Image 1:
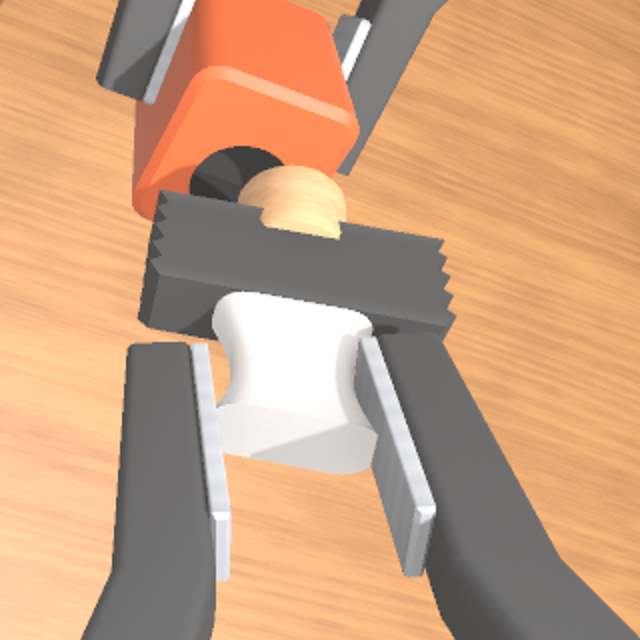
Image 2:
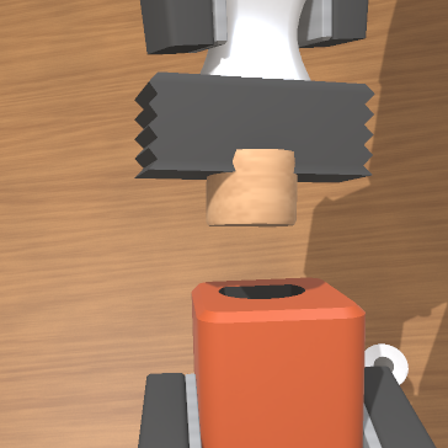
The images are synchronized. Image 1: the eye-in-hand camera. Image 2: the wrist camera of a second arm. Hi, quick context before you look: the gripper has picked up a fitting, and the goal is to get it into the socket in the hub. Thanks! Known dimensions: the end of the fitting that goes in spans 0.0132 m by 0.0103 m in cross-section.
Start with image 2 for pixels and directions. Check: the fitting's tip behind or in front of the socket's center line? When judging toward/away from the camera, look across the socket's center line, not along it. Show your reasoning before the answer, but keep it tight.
Image 2: leading end at (250, 225), socket at (261, 290)
Image 1: leading end at (290, 203), socket at (239, 187)
Let g be the gap along the axis, d the offset away from image 2's camera, and s the offset to the right in image 2
s ≈ -1.5 mm
In image 2 it looks 9.6 mm out along the axis: 0.98 g + 0.19 d = 9.6
In image 1 it looks 6.0 mm across the axis (right is positive): -0.63 d - 0.78 s = 6.0
Solving: g = 11.3 mm, d = -7.7 mm
Final answer: in front
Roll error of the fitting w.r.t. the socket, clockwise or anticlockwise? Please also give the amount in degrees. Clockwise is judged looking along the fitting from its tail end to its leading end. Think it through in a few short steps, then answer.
Across its leading end, its midline runs from (210, 225) to (289, 225)
Matched to the socket, that would run from (208, 225) to (293, 225)
So it's rolled about 14° anticlockwise
Final answer: 14° anticlockwise
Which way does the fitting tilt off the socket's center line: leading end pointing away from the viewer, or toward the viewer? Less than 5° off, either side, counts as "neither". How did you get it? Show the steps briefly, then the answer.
If it were straight, the fitting would be seen about 85° from end-on
It's seen about 92° from end-on
Its tail end leans 92 - 85 = 7° away from the viewer, so its leading end points toward the viewer
Final answer: toward
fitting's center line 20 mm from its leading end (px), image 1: (290, 326)
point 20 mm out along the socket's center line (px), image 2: (259, 165)
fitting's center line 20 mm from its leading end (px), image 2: (252, 87)
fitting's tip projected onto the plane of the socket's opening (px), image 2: (251, 300)
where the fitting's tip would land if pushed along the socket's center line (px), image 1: (281, 152)
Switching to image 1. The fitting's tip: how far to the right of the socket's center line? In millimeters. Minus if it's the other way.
6.2
